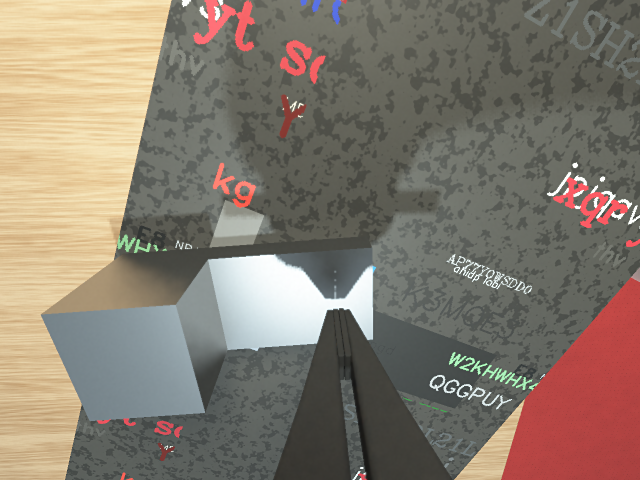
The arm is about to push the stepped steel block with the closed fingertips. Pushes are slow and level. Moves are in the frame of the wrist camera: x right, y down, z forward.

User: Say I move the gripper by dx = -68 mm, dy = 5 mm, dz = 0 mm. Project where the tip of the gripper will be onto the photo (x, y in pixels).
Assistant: [185, 329]

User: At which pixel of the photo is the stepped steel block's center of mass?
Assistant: [205, 314]

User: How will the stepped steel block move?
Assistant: It slides along with almost no turn.
